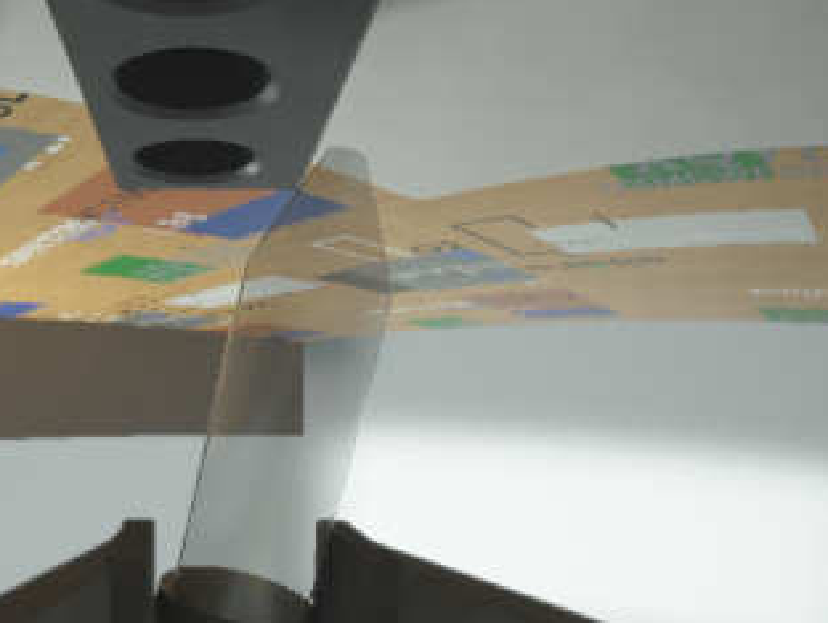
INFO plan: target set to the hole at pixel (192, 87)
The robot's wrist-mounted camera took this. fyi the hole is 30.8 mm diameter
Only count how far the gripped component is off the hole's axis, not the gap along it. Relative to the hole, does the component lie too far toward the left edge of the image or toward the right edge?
It lies too far toward the right edge.

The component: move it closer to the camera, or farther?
Farther

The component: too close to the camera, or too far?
Too close

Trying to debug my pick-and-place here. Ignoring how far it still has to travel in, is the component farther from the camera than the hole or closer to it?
Closer

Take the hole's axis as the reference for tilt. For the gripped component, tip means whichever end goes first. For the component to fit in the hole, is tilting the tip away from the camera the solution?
Yes

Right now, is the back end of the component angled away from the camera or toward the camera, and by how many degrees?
Away from the camera, 7 degrees

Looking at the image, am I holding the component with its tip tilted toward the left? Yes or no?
No

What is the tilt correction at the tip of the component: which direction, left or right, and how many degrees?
Left, 13°
